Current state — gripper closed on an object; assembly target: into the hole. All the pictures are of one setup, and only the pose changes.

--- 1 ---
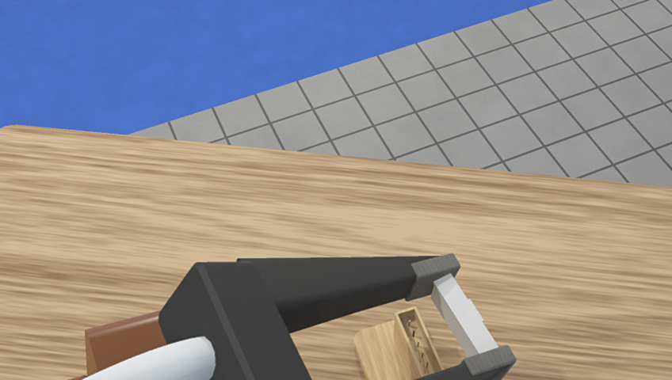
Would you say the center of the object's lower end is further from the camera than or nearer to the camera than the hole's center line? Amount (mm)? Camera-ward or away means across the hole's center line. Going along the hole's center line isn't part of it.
Nearer, 3 mm
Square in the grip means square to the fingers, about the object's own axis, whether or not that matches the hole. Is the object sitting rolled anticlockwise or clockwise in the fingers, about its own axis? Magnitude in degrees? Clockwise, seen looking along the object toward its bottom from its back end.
Anticlockwise, 4°
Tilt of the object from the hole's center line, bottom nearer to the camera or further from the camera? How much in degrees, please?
Further, 7°
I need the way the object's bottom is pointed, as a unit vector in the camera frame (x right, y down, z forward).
[-0.01, 0.51, 0.86]

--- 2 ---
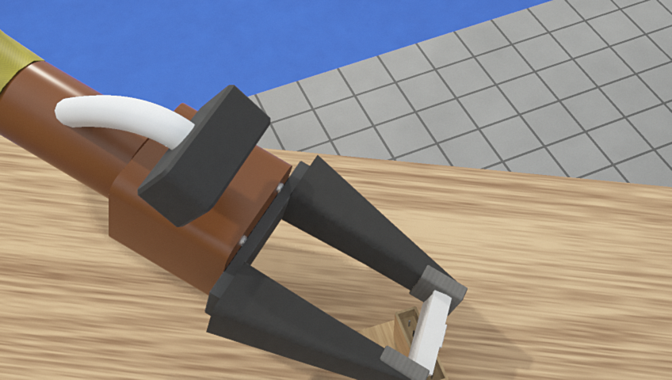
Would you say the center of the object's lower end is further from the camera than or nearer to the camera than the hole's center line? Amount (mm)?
0 mm
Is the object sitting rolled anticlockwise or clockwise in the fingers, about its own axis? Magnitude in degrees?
Anticlockwise, 11°
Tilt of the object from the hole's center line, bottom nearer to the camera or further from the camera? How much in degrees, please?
Further, 7°
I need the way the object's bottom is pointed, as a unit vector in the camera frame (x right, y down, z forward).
[-0.25, 0.46, 0.85]

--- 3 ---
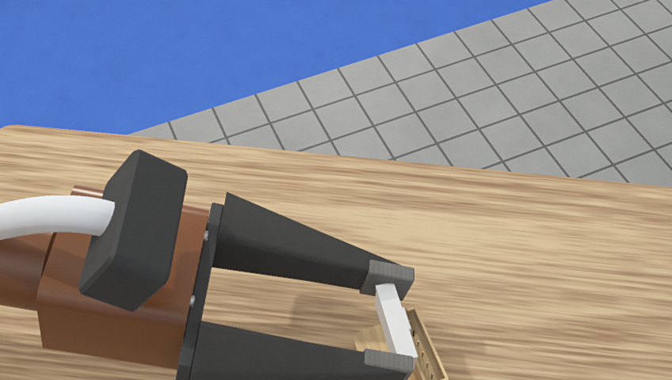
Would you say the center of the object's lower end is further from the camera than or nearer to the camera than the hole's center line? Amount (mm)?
Further, 1 mm
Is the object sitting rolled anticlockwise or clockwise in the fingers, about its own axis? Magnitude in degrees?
Anticlockwise, 18°
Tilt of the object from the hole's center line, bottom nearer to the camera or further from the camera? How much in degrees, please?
Further, 1°
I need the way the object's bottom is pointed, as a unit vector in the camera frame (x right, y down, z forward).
[-0.01, 0.60, 0.80]

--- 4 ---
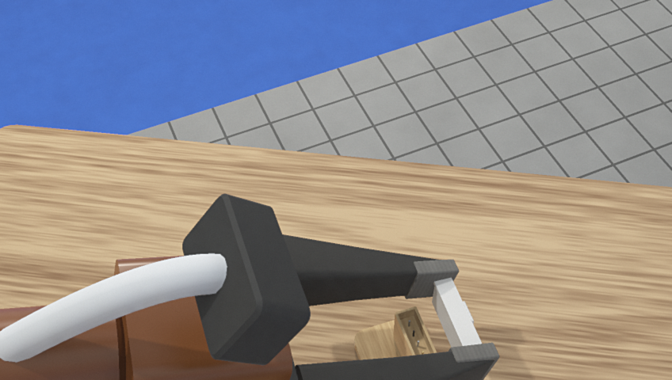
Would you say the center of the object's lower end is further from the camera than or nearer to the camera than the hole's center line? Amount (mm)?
Further, 9 mm
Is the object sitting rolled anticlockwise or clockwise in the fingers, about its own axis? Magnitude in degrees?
0°
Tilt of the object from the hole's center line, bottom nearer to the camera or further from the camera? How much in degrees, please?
Nearer, 3°
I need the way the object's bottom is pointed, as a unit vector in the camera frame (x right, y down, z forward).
[-0.01, 0.66, 0.75]

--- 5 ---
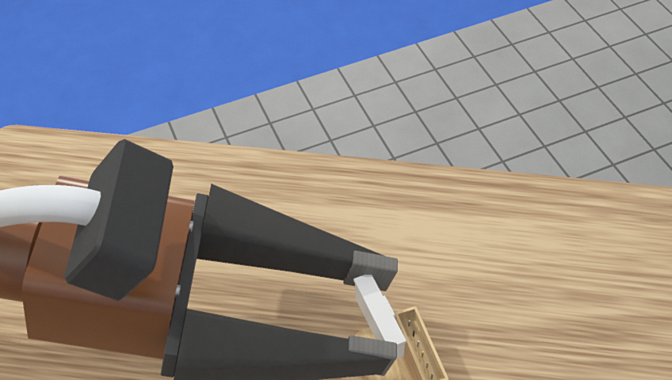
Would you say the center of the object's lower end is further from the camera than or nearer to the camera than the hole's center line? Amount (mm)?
Further, 7 mm
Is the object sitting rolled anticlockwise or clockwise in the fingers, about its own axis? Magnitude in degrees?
Anticlockwise, 26°
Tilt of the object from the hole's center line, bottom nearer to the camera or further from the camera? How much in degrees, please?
0°
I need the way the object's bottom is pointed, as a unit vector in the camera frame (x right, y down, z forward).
[0.03, 0.61, 0.79]
